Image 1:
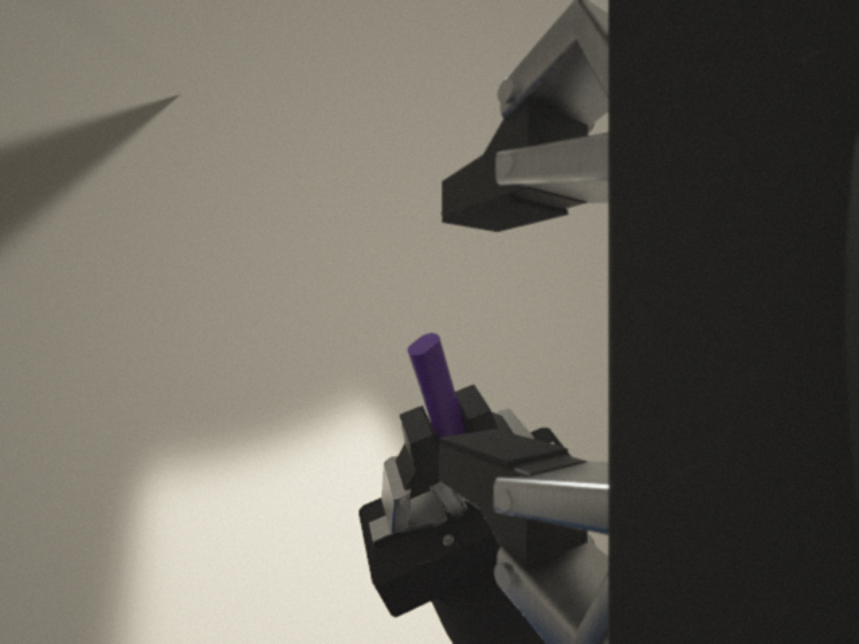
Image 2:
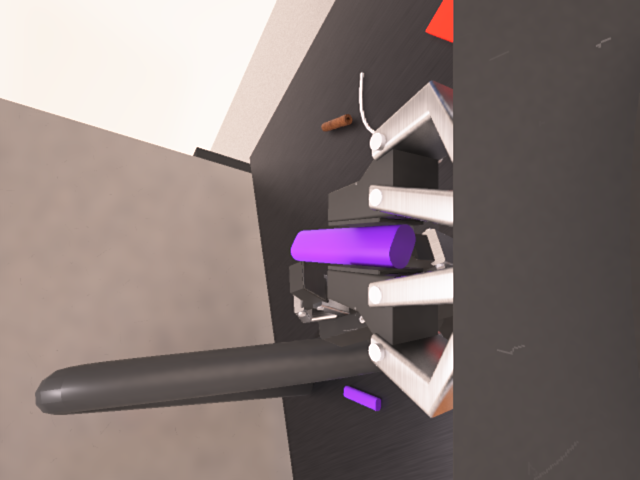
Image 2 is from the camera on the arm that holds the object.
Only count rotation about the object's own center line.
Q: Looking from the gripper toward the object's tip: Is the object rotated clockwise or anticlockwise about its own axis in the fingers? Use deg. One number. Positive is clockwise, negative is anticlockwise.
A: 27.3
